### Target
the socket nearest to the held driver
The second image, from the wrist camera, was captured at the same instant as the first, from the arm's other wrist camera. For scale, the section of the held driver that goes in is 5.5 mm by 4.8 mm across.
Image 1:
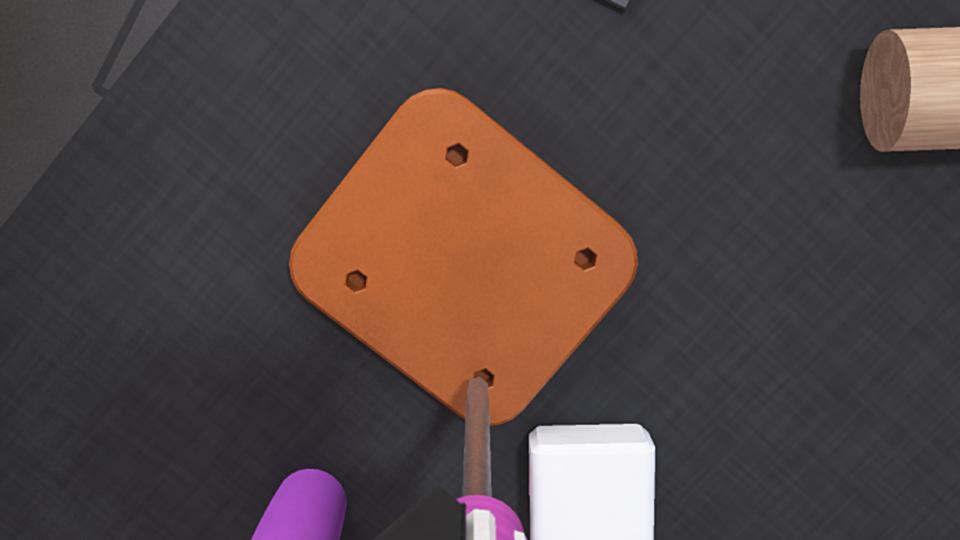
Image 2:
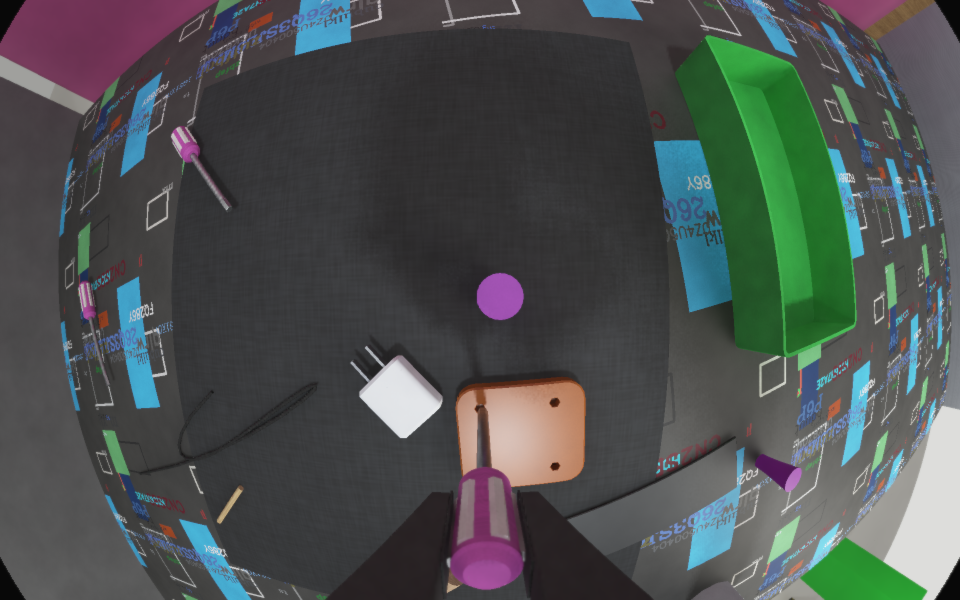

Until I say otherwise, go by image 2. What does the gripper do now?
Roll the held driver 3.7° counterclockwise, as seen from its back end. Shift the held driver 0.0015 m left and 0.0007 m to the far side. Then guide it straight in.
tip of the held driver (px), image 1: (477, 386)
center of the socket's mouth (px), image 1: (483, 379)
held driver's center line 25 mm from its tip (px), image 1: (477, 423)
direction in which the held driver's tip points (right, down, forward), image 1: [0.00, -0.21, 0.98]
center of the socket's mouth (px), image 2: (480, 408)
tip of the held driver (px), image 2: (482, 411)
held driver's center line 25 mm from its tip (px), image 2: (483, 428)
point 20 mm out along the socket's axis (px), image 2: (480, 421)
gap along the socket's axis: 0.0064 m
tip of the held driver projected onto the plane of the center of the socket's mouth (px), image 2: (482, 407)
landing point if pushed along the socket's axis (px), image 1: (477, 378)
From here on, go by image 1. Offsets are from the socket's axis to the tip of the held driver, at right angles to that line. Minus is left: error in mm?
-1.5 mm
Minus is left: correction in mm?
1.5 mm
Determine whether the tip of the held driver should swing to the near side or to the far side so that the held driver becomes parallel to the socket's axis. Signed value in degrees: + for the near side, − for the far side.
0.0
